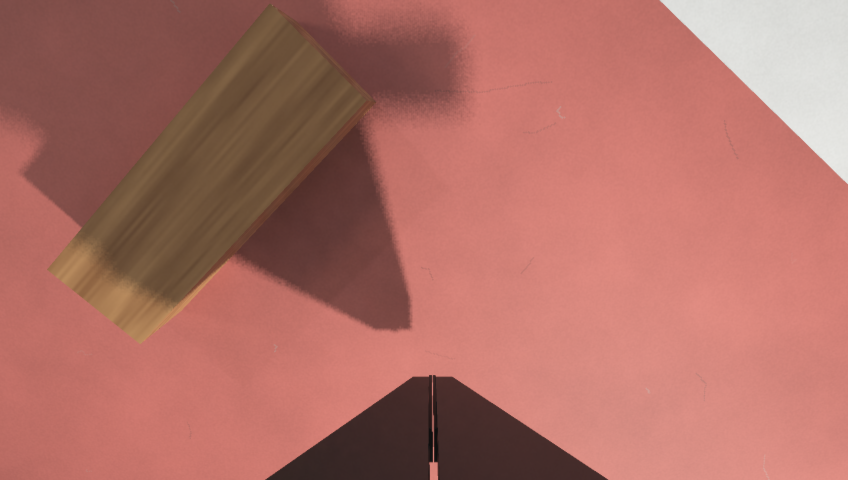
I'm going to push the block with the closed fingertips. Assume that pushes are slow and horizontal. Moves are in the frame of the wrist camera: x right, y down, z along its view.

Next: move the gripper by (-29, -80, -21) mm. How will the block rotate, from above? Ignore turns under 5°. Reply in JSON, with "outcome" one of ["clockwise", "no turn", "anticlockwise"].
{"outcome": "anticlockwise"}
